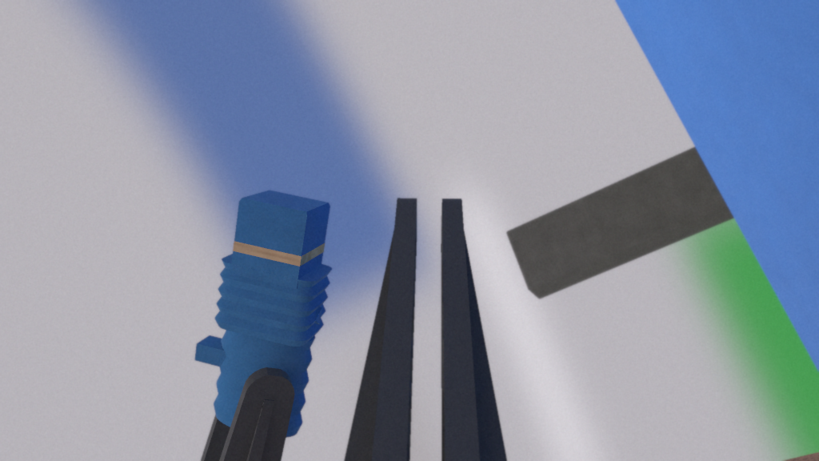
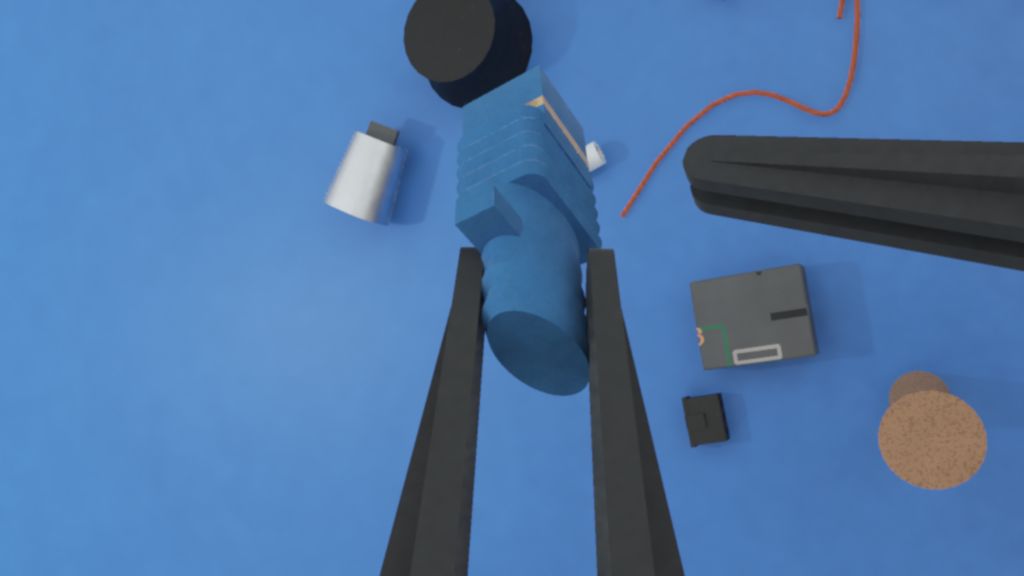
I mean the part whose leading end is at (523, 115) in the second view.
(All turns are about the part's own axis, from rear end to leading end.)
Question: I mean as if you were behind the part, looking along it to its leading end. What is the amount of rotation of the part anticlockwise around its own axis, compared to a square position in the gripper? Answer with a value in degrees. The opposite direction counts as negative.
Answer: +31

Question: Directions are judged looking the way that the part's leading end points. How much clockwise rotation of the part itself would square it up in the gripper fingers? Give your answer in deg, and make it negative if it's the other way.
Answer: +31

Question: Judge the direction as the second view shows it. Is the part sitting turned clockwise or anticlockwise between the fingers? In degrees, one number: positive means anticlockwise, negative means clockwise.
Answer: +31
